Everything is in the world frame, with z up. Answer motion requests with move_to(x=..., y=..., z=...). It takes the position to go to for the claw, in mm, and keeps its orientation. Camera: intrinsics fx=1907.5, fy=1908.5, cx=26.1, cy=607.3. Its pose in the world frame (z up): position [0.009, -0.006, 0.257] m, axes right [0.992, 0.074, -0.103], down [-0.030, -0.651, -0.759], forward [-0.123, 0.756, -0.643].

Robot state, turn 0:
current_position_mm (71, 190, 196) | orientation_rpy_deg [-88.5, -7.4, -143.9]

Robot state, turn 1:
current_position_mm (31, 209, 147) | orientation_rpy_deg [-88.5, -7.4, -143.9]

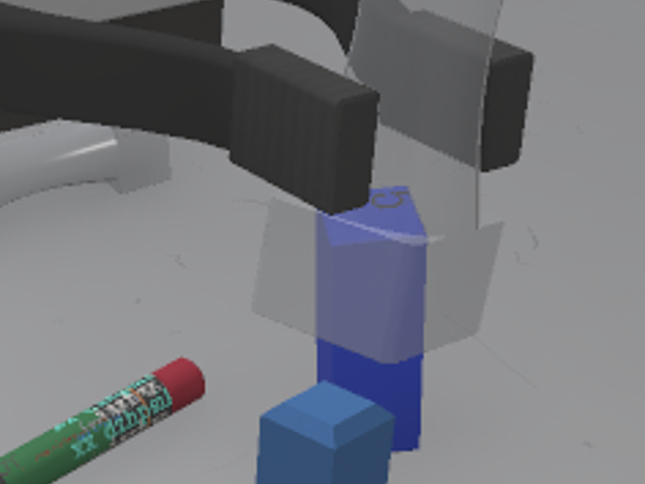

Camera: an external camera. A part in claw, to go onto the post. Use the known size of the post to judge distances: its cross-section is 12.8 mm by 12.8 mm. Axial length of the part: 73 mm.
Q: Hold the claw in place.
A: move_to(x=31, y=209, z=147)
